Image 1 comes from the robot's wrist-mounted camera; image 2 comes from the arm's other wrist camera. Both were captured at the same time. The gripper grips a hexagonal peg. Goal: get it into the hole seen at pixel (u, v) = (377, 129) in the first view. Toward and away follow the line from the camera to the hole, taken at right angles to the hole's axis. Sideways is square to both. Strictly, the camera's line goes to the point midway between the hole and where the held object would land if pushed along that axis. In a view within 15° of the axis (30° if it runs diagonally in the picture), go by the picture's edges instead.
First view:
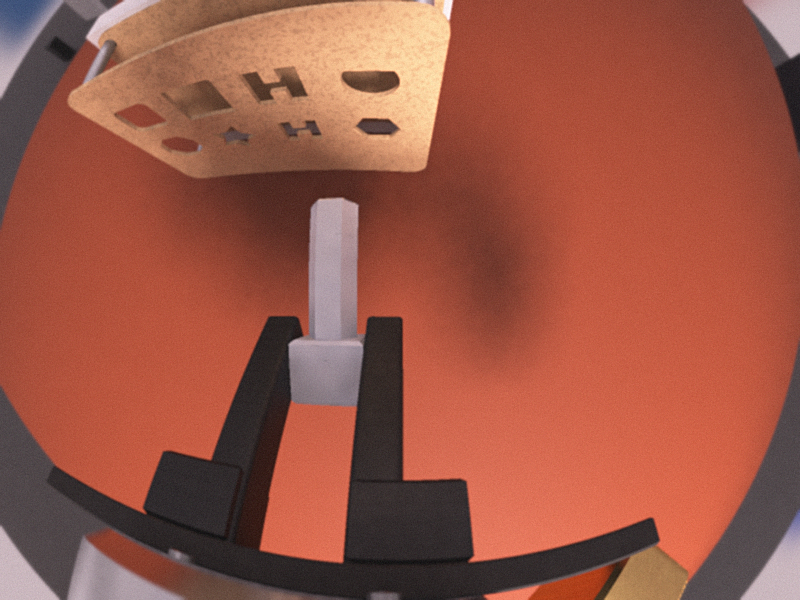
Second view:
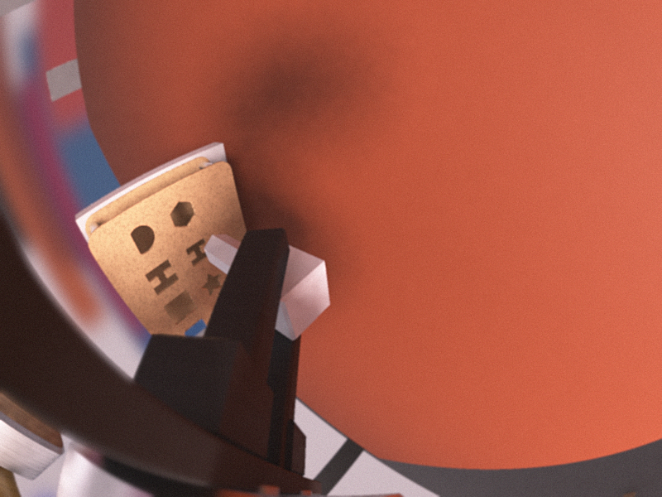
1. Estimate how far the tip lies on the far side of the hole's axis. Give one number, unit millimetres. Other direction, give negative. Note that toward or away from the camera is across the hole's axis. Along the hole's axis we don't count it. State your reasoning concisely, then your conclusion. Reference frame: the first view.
The first view: tip at (334, 204), hole at (377, 129)
The second view: tip at (216, 247), hole at (183, 214)
Let g be the gap along the axis, d the offset away from the first view's camera, and s the offset to the right in the first view
s ≈ -10.2 mm
In the first view it looks 22.5 mm out along the axis: 0.86 g + 0.51 d + 0.03 s = 22.5
In the second view it looks 3.9 mm across the axis (down is positive): -0.75 d - 0.66 s = 3.9
Solving: g = 24.3 mm, d = 3.8 mm
Answer: 3.8
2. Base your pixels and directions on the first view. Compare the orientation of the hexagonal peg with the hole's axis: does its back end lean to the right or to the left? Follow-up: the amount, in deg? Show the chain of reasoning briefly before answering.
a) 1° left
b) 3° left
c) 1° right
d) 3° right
Tip at (334, 204)
50 mm back along its center line: (334, 377)
If it were straight, that would be at (323, 377)
The difference has a component of 10.1 px to the right
At about 3.45 px/mm, that's 10.1 / 3.45 = 2.9 mm
Its back end leans asin(2.9 / 50) = 3° that way, so its tip points to the left
Answer: d
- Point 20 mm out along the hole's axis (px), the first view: (371, 189)
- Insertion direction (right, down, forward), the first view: [0.06, -1.00, -0.02]
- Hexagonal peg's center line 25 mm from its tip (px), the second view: (249, 268)
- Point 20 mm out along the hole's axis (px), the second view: (201, 226)
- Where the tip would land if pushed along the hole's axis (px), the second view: (193, 230)
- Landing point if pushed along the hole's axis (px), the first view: (343, 132)
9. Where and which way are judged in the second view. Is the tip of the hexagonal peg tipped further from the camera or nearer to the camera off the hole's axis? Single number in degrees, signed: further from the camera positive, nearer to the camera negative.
3
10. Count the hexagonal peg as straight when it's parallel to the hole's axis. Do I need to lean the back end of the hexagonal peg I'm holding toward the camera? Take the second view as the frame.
No.
